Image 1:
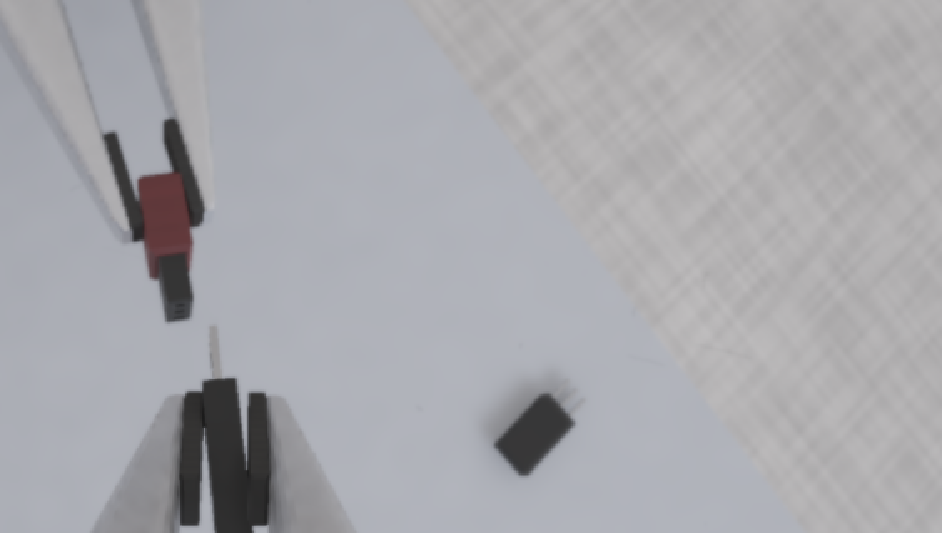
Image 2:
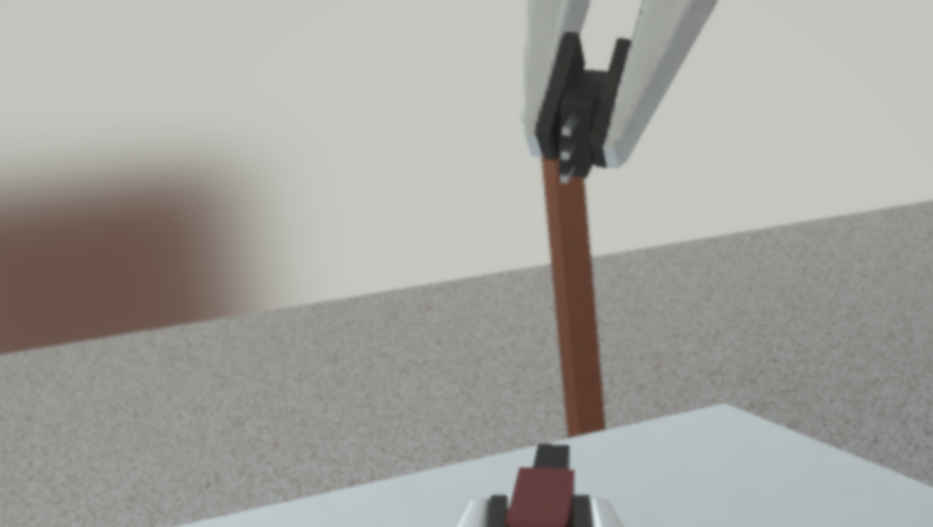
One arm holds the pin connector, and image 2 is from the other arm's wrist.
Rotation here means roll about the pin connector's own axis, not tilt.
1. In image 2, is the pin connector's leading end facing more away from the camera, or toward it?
toward
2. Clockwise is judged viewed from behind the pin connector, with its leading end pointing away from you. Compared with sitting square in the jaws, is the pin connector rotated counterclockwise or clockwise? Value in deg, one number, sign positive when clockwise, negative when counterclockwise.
+0.8
